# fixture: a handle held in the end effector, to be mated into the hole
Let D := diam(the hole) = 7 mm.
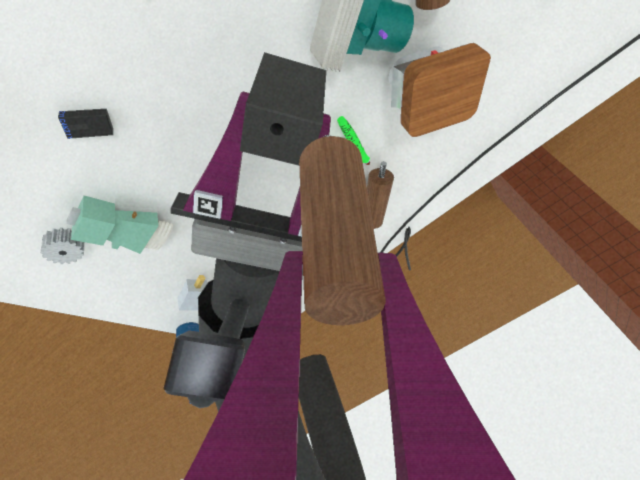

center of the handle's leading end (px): [328, 140]
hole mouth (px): [277, 129]
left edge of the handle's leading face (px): [321, 139]
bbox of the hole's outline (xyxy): [270, 123, 284, 135]
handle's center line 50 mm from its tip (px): [336, 221]
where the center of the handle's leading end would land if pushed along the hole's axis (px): [329, 112]
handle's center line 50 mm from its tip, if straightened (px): [324, 221]
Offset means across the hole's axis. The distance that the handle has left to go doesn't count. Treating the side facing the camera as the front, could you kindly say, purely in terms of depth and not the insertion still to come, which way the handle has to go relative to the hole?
Toward the back
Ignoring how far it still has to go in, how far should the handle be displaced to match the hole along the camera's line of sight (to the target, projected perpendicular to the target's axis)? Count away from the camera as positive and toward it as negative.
+13.7 mm
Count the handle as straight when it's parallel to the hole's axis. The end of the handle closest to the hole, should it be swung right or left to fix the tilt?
It should be swung right.
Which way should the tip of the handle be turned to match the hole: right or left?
Right
